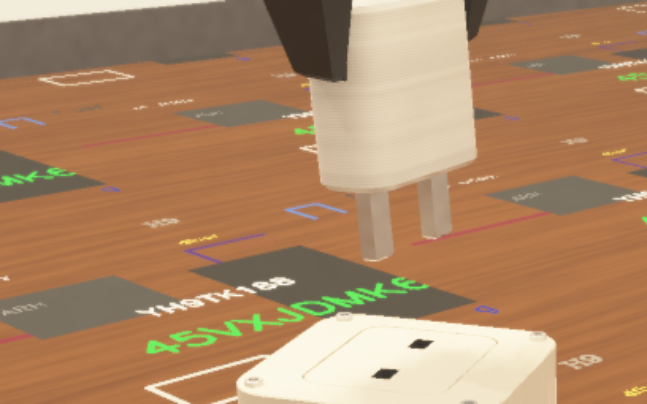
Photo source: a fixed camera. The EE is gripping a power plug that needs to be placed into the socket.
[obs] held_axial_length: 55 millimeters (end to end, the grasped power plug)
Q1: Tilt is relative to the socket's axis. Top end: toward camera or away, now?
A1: away
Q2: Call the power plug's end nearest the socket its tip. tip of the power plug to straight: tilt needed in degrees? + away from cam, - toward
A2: +2°
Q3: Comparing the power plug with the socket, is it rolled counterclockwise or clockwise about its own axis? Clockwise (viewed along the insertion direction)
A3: clockwise
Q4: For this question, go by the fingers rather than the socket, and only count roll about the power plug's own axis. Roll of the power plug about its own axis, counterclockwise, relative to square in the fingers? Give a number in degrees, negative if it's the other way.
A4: 0
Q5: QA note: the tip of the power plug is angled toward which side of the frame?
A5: Right
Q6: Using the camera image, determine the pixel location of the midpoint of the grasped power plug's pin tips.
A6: (408, 246)
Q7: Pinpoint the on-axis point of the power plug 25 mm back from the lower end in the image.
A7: (397, 136)
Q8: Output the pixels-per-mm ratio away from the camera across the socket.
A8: 1.4
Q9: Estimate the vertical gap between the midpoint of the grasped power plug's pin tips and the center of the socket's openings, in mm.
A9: 27
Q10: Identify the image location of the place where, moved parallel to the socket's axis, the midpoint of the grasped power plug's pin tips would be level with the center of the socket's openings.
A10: (412, 359)
